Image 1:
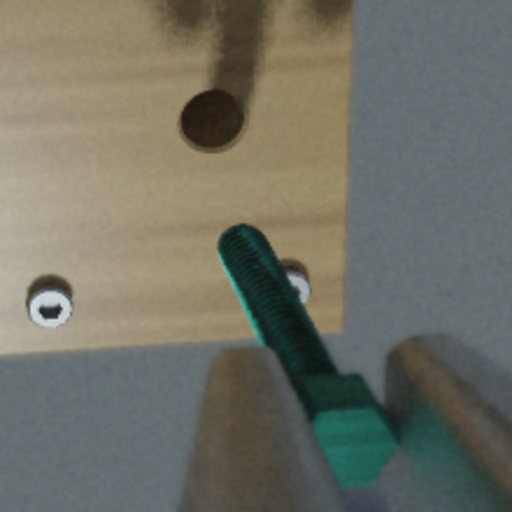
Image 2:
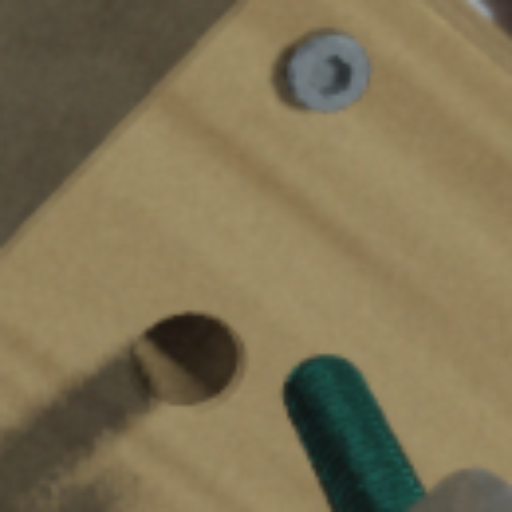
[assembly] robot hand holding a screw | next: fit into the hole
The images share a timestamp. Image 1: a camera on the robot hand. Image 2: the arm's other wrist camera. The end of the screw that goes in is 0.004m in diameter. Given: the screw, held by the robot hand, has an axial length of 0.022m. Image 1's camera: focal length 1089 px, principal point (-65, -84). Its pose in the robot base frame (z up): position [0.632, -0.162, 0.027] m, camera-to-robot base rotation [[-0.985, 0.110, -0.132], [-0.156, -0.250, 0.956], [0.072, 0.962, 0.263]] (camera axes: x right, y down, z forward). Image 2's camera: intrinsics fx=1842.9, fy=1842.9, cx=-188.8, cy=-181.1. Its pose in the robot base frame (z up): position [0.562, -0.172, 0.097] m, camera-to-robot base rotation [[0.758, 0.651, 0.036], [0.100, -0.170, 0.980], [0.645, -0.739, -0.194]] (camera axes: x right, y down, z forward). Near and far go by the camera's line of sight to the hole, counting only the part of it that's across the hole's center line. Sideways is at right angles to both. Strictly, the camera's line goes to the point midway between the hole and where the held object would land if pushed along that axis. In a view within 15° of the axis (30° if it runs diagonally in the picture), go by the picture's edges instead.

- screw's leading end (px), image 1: (241, 244)
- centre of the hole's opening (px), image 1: (213, 121)
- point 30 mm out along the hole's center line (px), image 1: (343, 350)
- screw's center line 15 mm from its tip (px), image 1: (306, 373)
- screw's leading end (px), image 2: (322, 389)
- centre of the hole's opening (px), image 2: (187, 364)
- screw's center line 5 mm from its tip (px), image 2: (354, 454)
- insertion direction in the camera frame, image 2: [-0.01, -0.27, 0.96]
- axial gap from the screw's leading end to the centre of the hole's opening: 9.4 mm
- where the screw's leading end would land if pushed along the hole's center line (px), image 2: (271, 286)
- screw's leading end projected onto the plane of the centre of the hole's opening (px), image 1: (211, 184)
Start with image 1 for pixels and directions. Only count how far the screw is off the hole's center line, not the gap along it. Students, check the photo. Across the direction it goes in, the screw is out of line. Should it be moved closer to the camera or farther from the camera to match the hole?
Closer
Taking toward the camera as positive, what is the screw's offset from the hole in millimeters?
-5.4 mm
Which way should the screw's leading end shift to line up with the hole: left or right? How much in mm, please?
right, 2.7 mm
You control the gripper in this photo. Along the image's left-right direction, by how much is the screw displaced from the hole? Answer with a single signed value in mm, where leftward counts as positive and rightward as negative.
+2.7 mm
